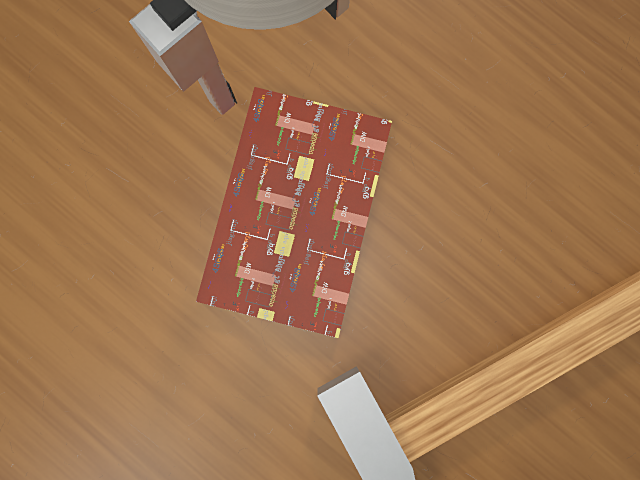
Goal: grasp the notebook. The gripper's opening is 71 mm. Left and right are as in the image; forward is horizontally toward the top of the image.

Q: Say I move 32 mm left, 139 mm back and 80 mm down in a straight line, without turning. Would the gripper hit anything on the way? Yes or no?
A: Yes
